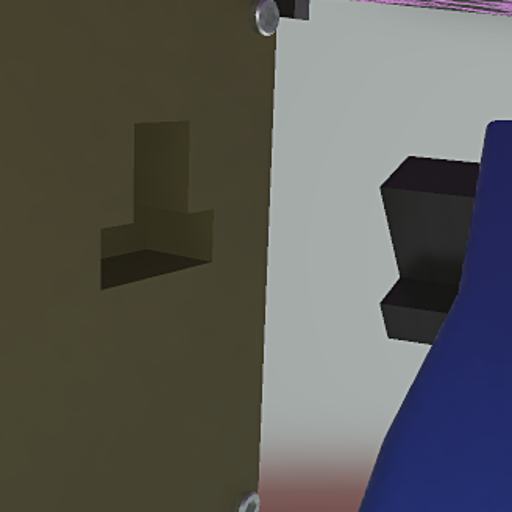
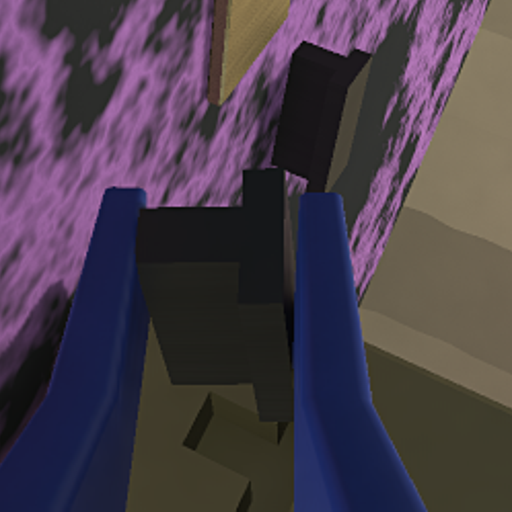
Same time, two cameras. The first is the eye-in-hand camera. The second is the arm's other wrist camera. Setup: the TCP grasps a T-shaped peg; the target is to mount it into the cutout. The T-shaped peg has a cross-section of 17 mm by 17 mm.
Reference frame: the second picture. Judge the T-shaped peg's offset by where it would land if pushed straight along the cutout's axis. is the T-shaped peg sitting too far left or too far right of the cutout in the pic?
too far left
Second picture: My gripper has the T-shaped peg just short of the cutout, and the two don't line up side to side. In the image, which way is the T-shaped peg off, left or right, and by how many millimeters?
Left, 0.9 mm
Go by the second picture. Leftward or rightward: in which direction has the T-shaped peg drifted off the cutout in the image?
Leftward
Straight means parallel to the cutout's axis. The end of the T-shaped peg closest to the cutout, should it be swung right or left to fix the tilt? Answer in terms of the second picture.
It should be swung left.
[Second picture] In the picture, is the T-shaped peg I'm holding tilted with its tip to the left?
No
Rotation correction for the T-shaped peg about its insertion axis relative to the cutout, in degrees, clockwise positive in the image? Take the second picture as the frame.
+25
